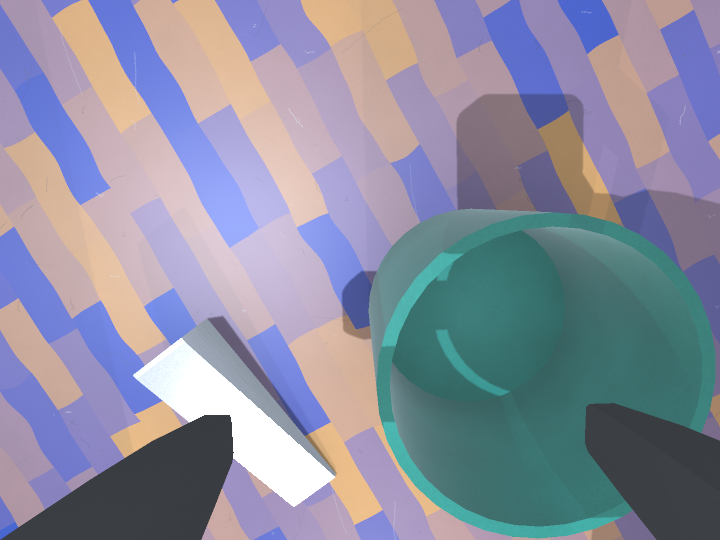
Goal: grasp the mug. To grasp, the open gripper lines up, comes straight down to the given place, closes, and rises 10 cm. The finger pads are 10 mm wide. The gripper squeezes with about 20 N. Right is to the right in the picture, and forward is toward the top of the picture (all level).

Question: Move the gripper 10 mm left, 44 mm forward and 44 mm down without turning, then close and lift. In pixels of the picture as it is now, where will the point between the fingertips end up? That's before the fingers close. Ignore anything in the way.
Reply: (362, 221)

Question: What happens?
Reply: A finger hits the mug on the way in.

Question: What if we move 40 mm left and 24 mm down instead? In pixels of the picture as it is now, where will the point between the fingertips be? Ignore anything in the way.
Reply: (250, 389)

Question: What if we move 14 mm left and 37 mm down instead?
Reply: (348, 371)
